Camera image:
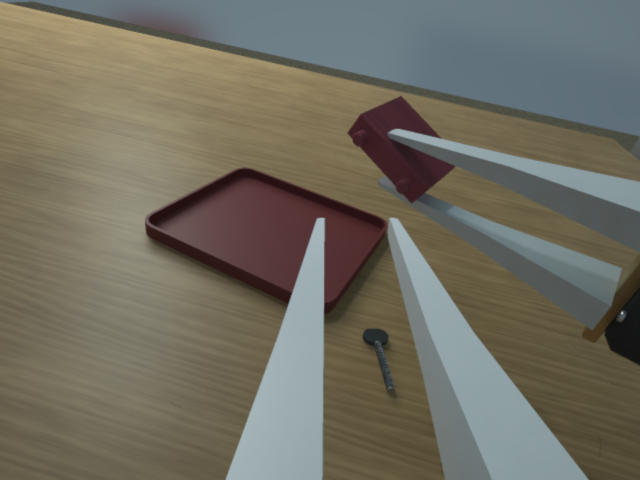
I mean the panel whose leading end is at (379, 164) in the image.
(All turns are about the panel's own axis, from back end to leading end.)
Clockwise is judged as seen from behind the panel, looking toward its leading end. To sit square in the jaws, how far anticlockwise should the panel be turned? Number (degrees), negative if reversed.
-27
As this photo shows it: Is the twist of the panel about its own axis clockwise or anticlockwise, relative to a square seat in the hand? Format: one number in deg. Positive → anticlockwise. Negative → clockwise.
-27
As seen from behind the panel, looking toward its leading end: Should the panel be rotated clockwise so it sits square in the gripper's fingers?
Yes
